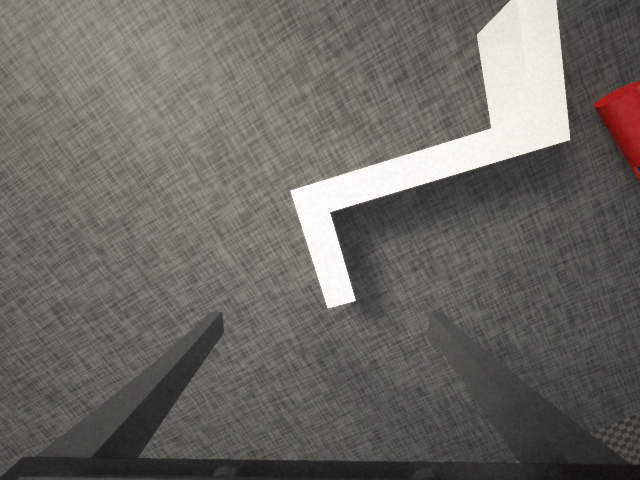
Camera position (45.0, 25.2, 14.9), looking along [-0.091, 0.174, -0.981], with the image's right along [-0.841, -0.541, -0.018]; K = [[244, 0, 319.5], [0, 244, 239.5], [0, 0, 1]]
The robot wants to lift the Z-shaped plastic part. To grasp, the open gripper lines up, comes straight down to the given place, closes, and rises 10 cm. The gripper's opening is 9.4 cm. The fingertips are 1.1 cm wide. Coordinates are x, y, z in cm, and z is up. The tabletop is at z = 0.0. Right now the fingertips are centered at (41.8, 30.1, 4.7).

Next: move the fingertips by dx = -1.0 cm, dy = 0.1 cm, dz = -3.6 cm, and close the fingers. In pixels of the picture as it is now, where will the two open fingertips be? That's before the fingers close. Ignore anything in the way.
(261, 300) and (416, 300)

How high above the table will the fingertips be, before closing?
1.1 cm

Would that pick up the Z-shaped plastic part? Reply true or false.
false
